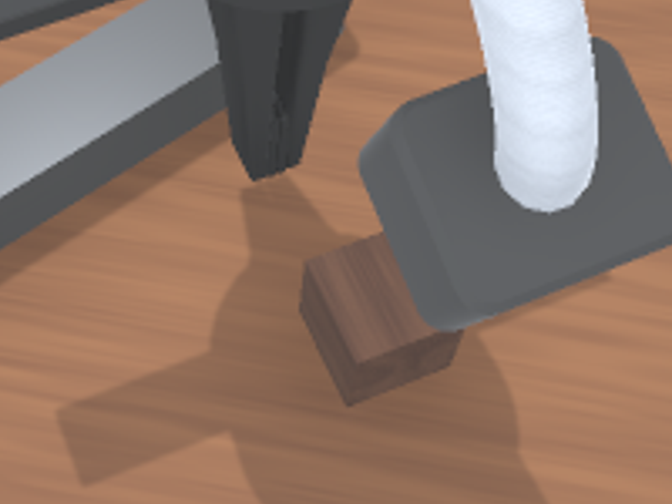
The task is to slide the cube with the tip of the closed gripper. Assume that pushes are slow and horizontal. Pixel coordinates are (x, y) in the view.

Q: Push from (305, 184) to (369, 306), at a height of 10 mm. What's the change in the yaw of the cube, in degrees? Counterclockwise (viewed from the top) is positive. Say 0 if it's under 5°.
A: 0
